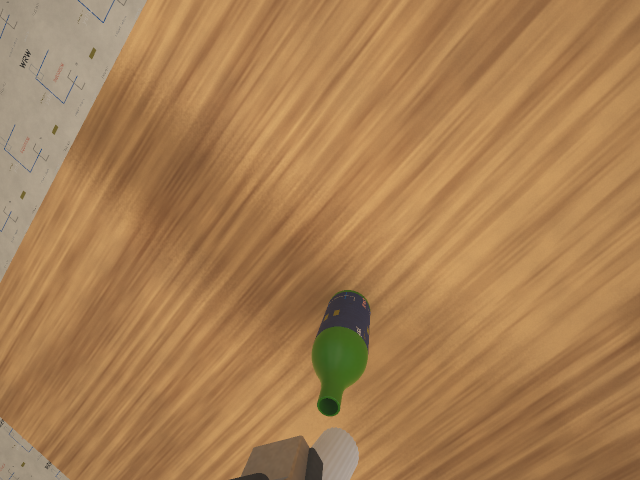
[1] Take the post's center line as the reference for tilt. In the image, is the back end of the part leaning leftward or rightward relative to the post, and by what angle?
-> Leftward, 16°

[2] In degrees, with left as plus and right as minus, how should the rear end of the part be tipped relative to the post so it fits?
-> -16°

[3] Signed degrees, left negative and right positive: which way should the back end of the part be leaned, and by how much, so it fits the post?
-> +16°

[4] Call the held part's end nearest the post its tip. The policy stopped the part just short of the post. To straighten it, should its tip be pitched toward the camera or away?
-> Its tip should be pitched toward the camera.

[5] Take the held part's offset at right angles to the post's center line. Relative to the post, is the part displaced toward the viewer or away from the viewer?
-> Toward the viewer

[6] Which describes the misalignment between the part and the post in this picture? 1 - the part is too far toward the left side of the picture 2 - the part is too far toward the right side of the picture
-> 2

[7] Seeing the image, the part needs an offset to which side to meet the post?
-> The left
